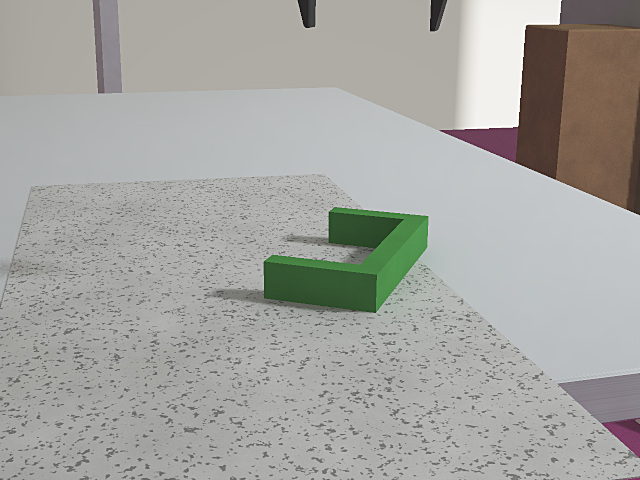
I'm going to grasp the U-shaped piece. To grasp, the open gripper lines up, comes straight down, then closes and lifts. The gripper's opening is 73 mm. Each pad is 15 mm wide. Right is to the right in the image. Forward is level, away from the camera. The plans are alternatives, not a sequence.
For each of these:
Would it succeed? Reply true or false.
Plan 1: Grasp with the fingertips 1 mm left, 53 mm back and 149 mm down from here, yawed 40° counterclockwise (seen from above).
false
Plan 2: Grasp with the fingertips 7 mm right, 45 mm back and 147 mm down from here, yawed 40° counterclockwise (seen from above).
false
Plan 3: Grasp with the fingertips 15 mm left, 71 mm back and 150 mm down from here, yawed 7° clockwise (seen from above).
false
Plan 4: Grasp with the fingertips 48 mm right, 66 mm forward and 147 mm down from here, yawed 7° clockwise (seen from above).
false
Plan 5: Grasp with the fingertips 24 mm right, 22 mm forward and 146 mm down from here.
true
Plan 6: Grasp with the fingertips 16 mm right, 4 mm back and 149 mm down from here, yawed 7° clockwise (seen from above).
true
